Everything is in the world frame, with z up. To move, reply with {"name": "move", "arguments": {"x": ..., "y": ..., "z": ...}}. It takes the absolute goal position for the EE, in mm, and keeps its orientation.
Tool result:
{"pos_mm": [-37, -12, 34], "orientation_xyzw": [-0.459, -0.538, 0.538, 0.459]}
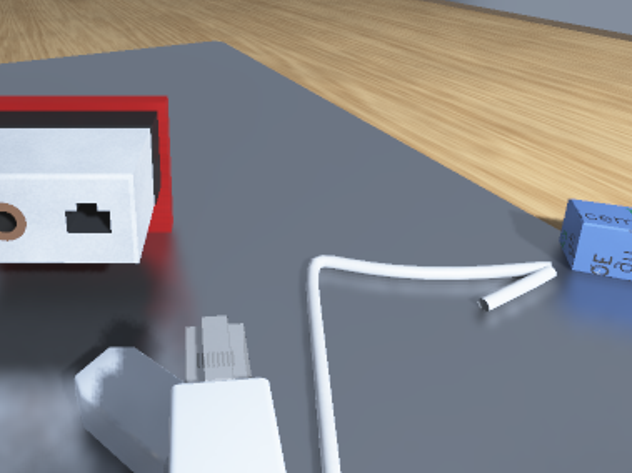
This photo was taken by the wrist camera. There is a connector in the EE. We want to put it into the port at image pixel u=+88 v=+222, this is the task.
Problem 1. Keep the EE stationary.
{"name": "move", "arguments": {"x": -37, "y": -12, "z": 34}}
